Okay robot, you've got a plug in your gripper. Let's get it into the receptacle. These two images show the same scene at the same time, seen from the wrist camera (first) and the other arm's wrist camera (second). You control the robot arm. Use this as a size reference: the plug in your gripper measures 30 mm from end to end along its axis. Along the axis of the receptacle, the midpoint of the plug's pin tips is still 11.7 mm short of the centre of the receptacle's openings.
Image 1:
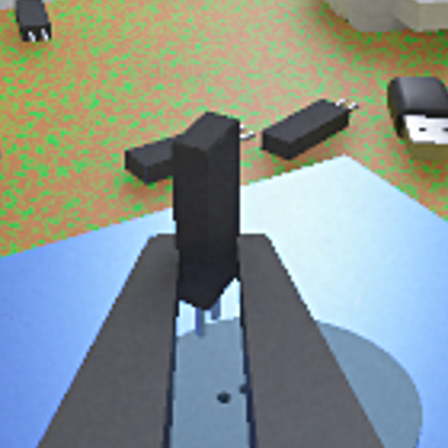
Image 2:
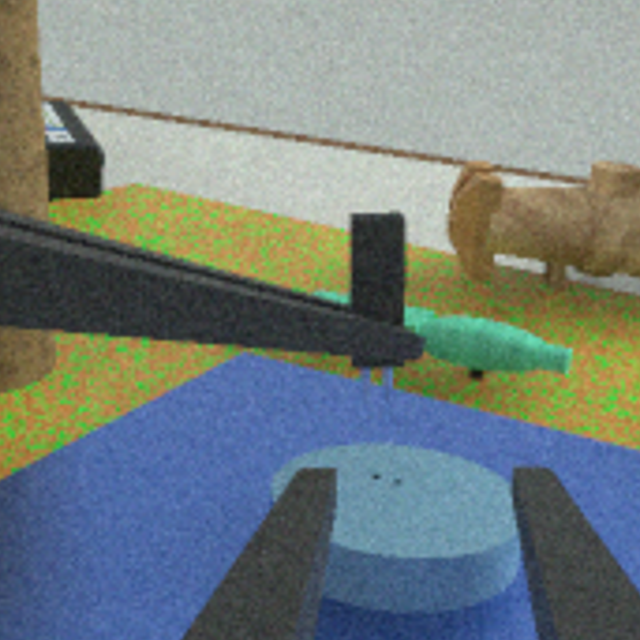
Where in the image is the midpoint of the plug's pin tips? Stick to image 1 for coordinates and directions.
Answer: (208, 325)
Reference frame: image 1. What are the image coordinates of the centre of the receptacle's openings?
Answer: (234, 393)
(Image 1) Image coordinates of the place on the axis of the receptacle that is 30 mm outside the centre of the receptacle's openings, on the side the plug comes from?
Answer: (245, 202)
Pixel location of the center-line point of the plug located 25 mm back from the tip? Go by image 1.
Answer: (206, 163)
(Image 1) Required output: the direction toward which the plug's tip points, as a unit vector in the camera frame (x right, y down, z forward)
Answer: [0.02, 0.86, 0.51]
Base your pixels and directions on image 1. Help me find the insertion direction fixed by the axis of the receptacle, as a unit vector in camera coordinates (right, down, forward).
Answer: [-0.02, 0.90, 0.43]
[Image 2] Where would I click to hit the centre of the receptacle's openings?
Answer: (385, 478)
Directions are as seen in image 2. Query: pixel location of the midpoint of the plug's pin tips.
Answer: (377, 400)
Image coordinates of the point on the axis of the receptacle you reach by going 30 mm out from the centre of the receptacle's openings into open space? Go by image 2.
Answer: (405, 295)
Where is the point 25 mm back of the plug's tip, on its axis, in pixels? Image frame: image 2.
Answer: (377, 245)
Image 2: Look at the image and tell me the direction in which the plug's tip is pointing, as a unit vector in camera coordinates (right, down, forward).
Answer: [-0.01, 0.95, 0.32]
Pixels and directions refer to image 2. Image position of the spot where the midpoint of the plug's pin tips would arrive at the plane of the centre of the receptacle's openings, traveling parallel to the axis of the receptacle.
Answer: (370, 469)
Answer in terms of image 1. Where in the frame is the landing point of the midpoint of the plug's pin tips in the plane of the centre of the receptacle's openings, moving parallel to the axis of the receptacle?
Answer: (205, 394)
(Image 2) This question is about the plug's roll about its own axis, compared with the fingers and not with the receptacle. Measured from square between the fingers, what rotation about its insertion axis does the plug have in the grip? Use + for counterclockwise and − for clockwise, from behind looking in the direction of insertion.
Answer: -29°
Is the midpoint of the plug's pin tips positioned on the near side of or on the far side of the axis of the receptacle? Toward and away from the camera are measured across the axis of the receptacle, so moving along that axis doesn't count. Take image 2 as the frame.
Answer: far side
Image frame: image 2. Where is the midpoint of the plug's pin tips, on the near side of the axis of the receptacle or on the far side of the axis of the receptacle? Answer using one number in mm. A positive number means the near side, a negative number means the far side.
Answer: -3.0
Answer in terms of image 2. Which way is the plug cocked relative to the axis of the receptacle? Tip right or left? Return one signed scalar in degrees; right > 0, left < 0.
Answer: 5
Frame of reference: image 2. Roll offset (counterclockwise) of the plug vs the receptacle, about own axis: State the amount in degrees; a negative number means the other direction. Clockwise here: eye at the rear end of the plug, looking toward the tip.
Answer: 29
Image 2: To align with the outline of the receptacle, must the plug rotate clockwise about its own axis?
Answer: yes
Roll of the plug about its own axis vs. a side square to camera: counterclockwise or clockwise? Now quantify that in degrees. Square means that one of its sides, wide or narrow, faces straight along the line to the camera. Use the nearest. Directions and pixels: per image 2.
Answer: Unclear from this view: probably between 28° clockwise and 27° counterclockwise. A closer look or another angle would help.
